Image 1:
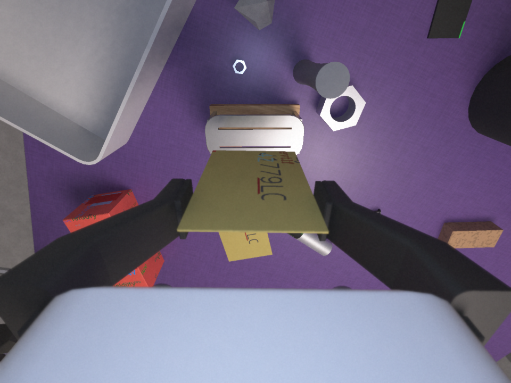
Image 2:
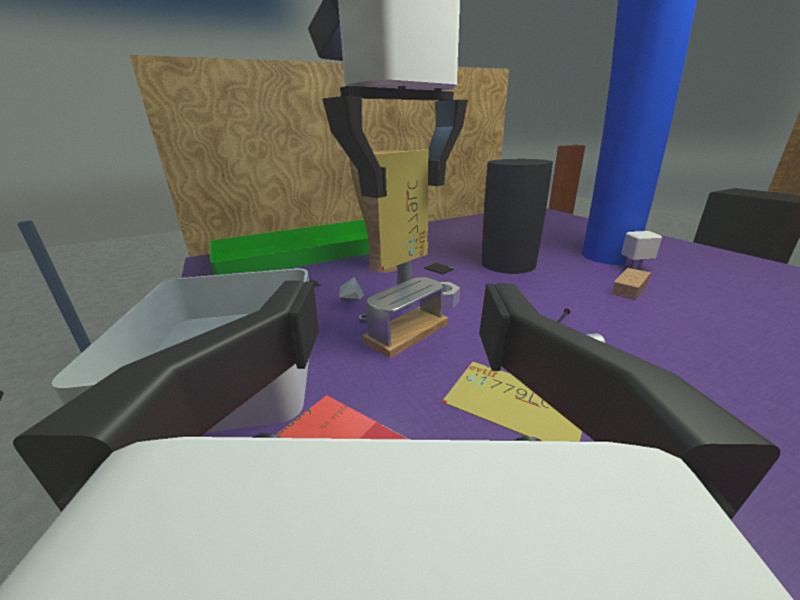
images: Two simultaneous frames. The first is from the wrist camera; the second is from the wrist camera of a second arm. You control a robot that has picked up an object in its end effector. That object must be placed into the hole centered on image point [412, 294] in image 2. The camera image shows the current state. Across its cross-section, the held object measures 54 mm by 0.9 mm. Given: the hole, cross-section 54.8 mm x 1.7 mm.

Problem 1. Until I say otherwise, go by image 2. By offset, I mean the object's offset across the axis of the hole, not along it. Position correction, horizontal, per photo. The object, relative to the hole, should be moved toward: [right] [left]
Right
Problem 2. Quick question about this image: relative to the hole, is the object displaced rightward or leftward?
It's displaced leftward.
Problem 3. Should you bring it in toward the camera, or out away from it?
In toward the camera
